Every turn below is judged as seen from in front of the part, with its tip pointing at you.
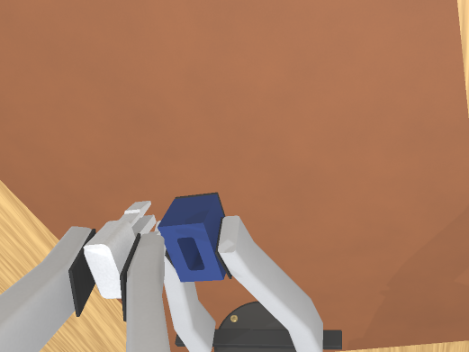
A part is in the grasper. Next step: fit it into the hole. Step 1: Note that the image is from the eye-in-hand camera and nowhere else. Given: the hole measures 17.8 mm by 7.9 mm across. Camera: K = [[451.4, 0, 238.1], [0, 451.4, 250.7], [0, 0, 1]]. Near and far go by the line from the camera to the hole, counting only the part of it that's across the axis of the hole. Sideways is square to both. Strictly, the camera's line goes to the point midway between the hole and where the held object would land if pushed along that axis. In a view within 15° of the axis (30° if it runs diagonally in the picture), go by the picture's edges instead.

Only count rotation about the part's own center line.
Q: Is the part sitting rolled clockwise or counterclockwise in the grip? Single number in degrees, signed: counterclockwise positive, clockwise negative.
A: -17
